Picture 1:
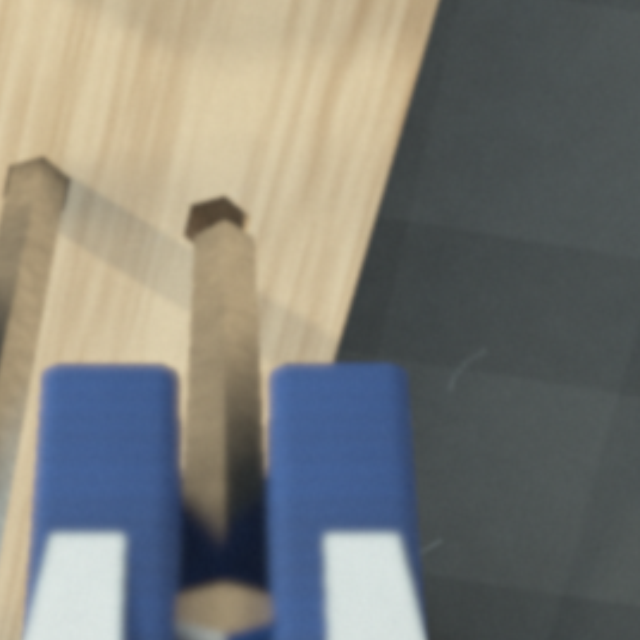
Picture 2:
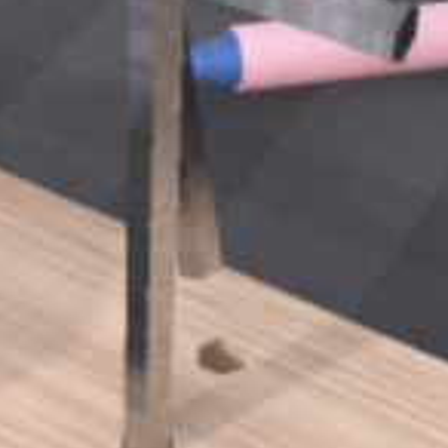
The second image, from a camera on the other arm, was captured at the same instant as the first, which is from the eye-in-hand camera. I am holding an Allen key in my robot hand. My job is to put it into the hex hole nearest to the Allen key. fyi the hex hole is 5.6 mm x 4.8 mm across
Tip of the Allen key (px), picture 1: [224, 252]
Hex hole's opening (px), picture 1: [217, 226]
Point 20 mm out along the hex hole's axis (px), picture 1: [212, 353]
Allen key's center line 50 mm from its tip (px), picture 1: [224, 542]
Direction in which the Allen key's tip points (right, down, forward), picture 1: [0.00, -0.27, 0.96]
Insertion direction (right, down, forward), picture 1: [0.01, -0.43, 0.90]
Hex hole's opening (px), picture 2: [222, 356]
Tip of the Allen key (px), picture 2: [199, 267]
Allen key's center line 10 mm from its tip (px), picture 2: [186, 185]
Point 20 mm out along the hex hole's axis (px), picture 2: [230, 204]
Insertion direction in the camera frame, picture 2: [-0.04, 0.83, 0.55]
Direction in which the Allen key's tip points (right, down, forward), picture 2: [0.12, 0.86, 0.49]
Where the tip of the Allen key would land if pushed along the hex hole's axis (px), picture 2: [195, 344]
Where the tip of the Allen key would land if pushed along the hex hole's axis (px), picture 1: [226, 190]
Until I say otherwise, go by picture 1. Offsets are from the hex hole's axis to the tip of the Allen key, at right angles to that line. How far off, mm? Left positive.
-1 mm
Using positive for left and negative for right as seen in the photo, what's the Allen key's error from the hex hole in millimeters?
-1 mm
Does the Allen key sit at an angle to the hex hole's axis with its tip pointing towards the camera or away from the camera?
Away
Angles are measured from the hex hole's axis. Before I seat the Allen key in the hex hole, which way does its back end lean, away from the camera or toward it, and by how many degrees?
Toward the camera, by 9.5 degrees.
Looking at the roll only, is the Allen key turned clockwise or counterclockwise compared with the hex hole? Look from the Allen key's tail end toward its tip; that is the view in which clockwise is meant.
Counterclockwise
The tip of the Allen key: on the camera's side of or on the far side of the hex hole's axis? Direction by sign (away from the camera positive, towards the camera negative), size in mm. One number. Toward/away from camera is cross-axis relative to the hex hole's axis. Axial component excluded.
-3
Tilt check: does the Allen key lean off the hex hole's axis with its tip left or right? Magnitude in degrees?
Left, 0.4°
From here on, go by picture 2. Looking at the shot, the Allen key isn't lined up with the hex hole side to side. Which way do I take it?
Right
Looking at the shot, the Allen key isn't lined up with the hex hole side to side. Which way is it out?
Left
